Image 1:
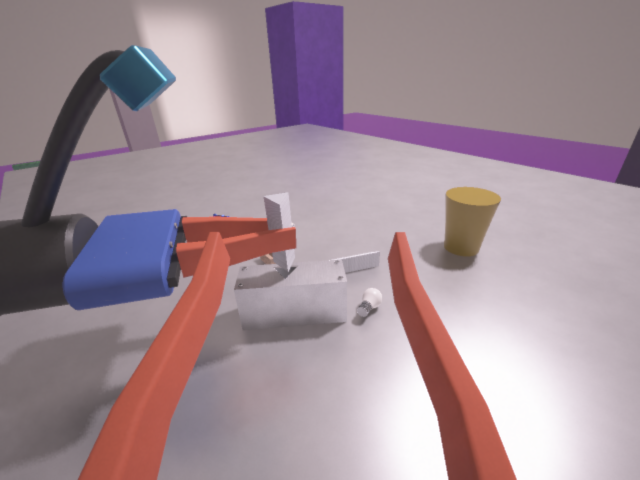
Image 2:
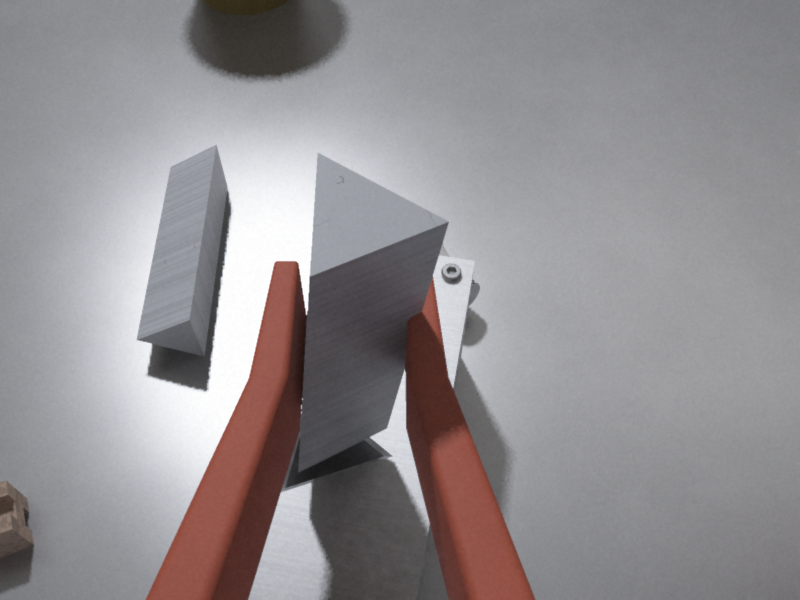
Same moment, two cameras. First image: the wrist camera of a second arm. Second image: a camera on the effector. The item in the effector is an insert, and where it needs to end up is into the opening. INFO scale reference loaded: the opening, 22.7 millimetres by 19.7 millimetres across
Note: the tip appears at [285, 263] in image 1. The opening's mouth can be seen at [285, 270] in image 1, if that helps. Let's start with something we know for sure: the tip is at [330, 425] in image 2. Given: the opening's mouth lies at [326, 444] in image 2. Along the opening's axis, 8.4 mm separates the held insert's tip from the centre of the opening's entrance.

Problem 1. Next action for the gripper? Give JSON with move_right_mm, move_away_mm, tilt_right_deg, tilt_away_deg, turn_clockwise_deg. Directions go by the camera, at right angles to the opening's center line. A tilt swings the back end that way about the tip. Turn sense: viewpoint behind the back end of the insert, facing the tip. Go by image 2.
{"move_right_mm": -1.4, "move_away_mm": -0.3, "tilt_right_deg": -7, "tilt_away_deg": 3, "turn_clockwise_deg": 11}
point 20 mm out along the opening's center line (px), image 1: [283, 253]
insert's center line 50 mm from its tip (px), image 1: [280, 220]
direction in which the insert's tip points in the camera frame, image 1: [0.02, 0.79, 0.62]
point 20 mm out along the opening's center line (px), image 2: [319, 403]
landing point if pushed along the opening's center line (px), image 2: [332, 441]
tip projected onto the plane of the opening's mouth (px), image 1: [286, 271]
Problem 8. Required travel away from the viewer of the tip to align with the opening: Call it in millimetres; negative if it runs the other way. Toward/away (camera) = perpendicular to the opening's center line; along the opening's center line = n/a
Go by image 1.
1.3
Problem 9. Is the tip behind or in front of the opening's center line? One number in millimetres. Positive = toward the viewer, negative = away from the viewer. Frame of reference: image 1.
1.3
